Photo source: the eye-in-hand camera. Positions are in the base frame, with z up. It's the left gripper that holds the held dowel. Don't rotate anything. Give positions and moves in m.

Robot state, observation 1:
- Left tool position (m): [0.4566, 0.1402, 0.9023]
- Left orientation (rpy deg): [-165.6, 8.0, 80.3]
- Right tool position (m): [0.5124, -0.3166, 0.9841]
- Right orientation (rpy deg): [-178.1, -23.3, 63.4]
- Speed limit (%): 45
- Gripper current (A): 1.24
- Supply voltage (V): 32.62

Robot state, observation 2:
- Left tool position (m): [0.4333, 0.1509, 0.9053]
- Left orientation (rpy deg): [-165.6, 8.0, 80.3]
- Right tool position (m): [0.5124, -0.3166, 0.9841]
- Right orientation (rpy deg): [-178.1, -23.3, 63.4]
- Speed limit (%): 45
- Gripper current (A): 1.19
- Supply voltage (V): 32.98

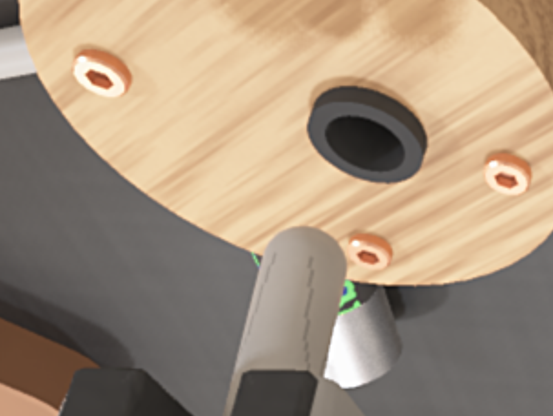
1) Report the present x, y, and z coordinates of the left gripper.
[0.4333, 0.1509, 0.9053]
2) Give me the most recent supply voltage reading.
32.98 V
